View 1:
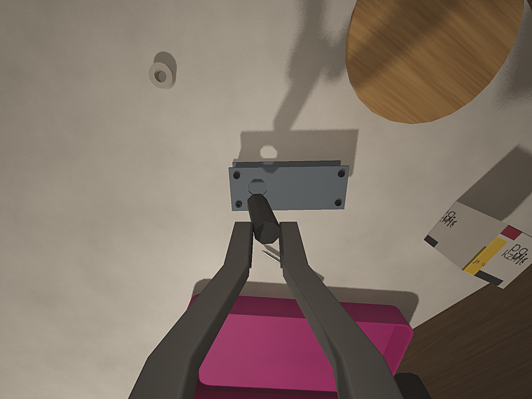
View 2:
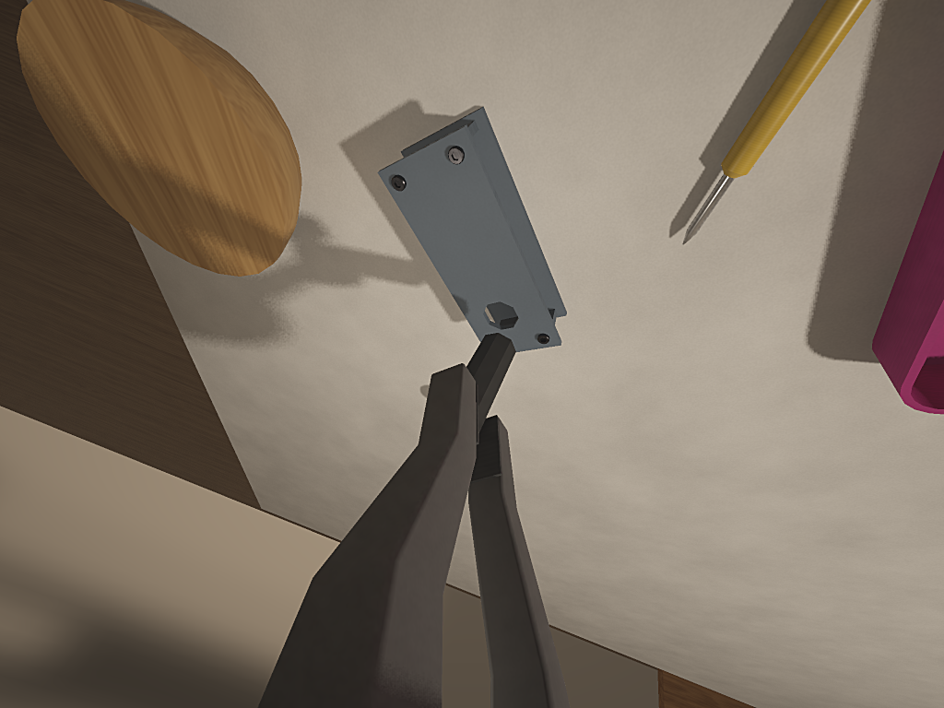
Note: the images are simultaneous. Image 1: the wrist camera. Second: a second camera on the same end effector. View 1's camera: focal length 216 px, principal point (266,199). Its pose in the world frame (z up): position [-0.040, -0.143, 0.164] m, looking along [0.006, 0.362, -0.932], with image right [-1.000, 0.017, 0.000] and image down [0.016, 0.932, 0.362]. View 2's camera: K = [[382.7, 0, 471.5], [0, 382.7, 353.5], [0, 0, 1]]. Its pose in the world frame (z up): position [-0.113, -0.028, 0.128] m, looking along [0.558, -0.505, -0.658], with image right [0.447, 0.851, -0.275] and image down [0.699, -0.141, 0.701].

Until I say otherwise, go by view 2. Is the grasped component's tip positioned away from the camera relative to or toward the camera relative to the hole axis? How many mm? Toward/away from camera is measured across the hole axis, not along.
toward, 2 mm
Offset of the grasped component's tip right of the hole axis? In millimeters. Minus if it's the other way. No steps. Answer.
3
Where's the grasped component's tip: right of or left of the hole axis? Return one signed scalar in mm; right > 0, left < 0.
3
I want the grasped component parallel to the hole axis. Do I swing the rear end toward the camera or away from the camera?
away
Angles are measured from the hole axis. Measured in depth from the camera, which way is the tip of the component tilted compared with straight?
Away from the camera
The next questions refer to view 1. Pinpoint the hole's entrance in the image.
(257,187)
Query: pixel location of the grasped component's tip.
(256,202)
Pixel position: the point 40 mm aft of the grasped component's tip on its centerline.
(267,232)
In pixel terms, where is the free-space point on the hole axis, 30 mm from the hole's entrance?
(255,203)
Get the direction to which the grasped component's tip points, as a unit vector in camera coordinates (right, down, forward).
[-0.17, -0.36, 0.92]
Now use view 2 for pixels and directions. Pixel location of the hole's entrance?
(500,316)
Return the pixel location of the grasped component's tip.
(498,347)
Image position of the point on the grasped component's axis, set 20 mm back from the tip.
(480,382)
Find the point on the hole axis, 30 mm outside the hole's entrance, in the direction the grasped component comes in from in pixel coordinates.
(481,370)
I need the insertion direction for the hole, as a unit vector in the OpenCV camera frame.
[0.27, -0.70, 0.66]
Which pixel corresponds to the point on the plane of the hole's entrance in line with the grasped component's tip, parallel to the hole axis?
(509,314)
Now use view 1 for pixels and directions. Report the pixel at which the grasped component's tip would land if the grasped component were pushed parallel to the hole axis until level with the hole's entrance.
(257,192)
